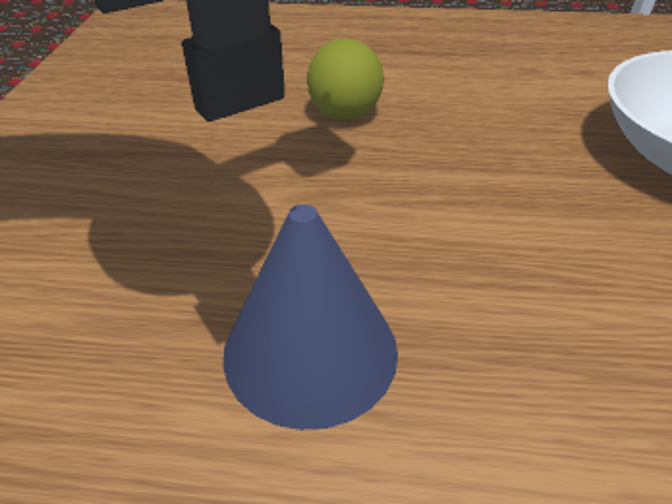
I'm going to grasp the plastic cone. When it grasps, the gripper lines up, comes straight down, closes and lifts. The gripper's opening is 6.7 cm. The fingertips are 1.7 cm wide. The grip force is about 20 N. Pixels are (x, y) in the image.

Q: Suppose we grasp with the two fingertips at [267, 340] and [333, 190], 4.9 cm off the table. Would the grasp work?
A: Yes
